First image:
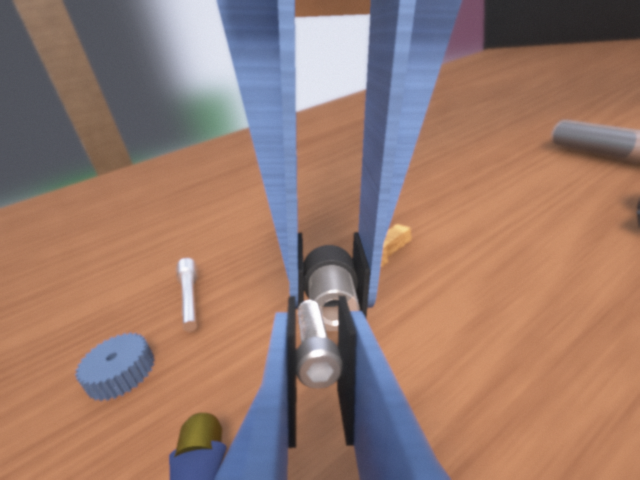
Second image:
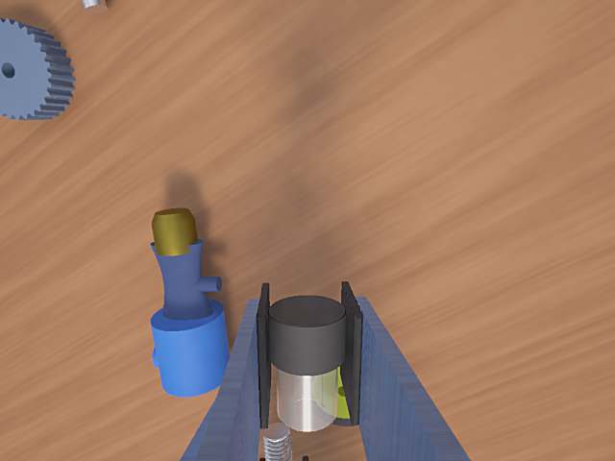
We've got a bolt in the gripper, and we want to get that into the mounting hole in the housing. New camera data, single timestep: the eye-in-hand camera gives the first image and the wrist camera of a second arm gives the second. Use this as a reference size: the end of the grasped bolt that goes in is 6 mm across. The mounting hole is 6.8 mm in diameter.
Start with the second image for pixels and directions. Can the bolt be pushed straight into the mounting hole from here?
Not yet. Swing the bolt's rear end 4° left and 4° away from the camera, pivoting on its tip. Move the bolt 6.7 mm right and 2.6 mm away from the camera. Then push it straight in.

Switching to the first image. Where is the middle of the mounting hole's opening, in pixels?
[334, 312]

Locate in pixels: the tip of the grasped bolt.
[309, 310]

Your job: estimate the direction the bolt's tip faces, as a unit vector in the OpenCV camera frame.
[-0.12, -0.36, 0.93]

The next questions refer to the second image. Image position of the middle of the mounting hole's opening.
[307, 411]

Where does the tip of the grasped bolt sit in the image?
[276, 430]

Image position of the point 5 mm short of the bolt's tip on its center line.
[278, 451]

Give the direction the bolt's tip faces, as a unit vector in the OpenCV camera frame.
[-0.07, -0.99, -0.14]

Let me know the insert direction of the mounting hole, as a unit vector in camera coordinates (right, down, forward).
[0.00, -0.98, -0.20]

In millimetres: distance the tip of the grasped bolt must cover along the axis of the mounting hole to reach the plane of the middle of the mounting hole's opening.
2.4 mm

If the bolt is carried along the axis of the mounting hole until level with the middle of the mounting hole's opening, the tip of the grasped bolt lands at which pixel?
[276, 420]

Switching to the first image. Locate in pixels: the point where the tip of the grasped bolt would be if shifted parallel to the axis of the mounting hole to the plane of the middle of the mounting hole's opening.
[309, 304]

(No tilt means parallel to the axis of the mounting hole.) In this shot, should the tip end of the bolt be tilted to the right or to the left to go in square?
It should be tilted to the right.

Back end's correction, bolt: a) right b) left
b
